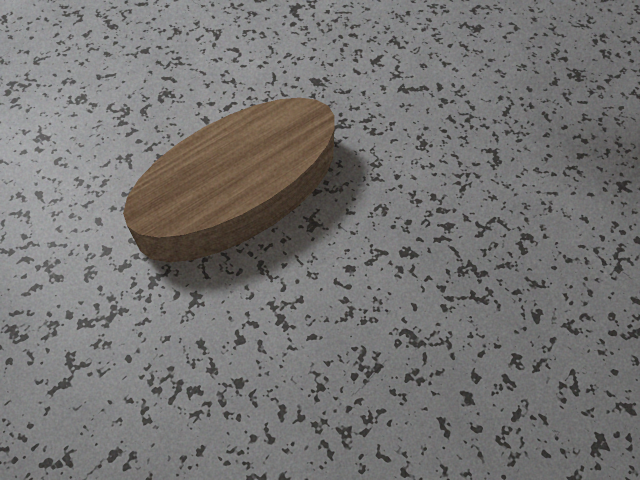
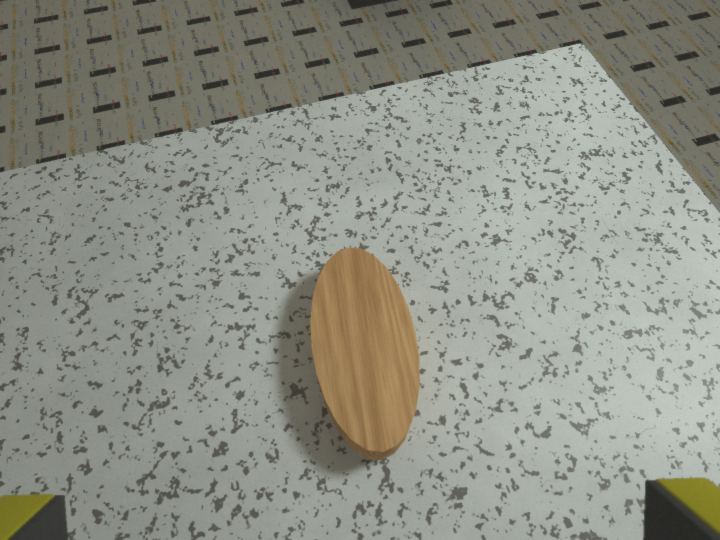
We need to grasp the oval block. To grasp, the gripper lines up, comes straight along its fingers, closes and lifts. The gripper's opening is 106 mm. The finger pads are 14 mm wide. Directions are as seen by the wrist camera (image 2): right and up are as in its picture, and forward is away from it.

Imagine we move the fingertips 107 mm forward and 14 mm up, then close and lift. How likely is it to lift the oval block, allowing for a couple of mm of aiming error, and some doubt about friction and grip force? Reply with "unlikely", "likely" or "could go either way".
unlikely
